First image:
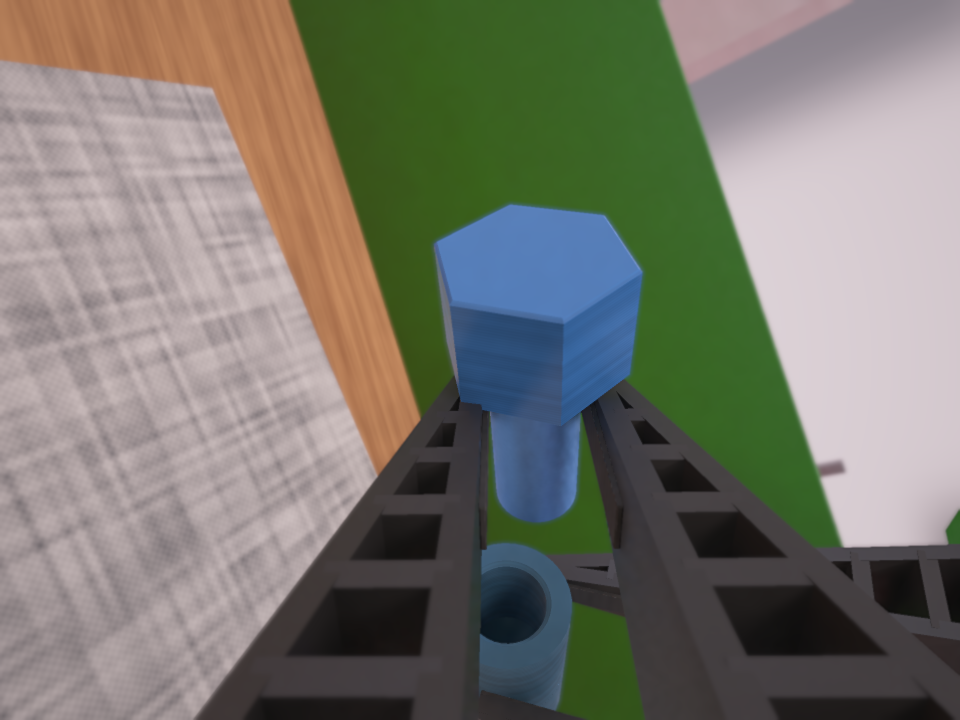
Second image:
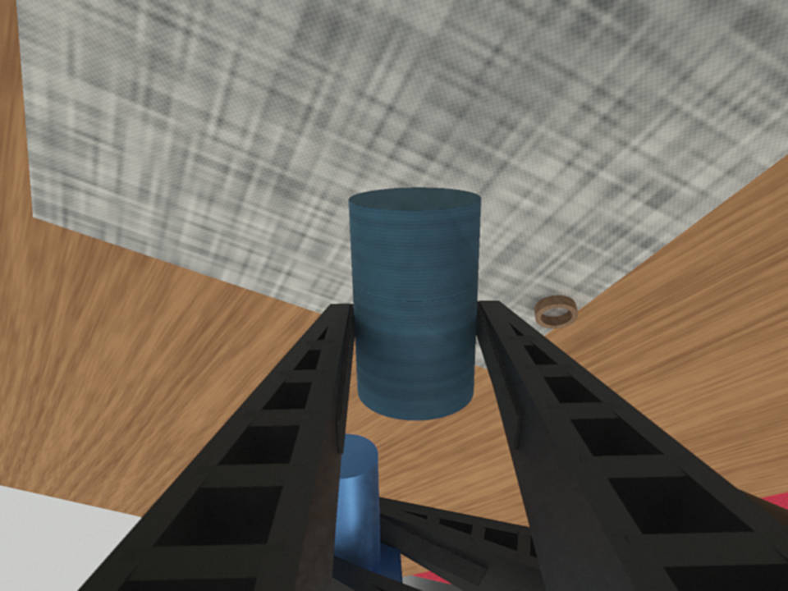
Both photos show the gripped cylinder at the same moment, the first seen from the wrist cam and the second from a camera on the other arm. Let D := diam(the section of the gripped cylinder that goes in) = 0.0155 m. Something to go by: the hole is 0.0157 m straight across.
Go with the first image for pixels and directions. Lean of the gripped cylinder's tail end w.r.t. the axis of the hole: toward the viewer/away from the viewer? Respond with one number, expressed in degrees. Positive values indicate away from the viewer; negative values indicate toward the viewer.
1
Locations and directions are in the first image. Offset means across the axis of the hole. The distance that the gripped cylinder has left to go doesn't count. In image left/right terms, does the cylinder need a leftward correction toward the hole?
Yes
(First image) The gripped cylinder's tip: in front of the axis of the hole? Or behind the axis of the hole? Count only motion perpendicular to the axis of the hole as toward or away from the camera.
behind
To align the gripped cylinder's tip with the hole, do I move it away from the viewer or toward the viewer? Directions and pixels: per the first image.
toward
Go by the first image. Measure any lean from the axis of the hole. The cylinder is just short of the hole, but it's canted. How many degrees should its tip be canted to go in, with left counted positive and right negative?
+2°
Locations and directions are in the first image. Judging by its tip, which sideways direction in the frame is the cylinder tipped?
Right
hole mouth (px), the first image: [506, 601]
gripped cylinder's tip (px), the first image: [536, 488]
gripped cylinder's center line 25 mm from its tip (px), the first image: [534, 399]
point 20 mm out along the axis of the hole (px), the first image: [505, 548]
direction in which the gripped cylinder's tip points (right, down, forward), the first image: [0.07, 0.73, 0.68]
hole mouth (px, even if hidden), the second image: [415, 388]
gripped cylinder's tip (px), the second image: [343, 455]
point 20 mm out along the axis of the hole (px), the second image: [415, 463]
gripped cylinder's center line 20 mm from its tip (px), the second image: [347, 522]
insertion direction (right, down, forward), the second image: [-0.02, -0.94, -0.34]
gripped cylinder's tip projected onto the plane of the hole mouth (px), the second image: [340, 393]
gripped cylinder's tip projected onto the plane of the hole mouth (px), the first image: [534, 532]
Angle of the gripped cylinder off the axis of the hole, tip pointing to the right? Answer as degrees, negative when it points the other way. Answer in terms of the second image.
1
